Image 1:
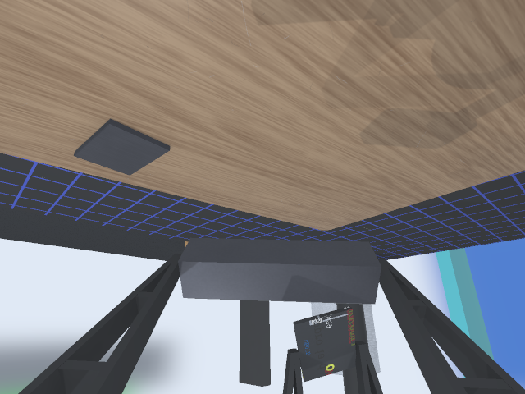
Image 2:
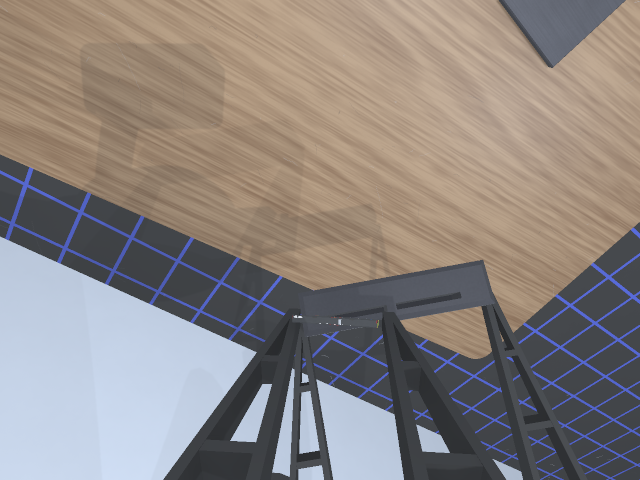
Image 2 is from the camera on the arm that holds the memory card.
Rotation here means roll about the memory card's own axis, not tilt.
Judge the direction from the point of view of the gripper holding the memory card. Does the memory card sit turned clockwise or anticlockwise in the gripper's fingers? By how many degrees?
Clockwise, 2°
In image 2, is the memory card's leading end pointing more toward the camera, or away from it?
Away
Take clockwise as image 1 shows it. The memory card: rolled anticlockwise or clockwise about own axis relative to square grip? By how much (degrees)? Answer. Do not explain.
Anticlockwise, 2°
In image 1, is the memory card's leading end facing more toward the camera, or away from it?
Toward
